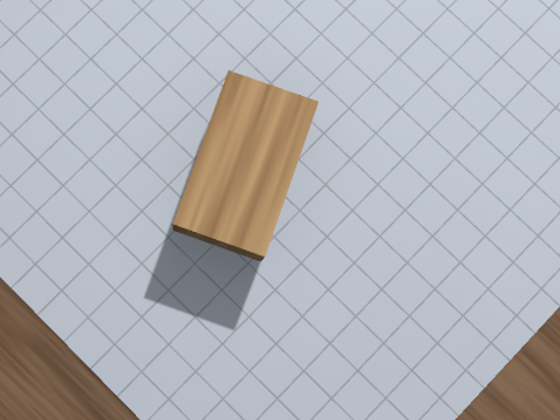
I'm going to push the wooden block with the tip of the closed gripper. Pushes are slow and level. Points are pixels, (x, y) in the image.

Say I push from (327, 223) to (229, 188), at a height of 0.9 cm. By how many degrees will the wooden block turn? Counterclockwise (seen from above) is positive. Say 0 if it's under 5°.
-18
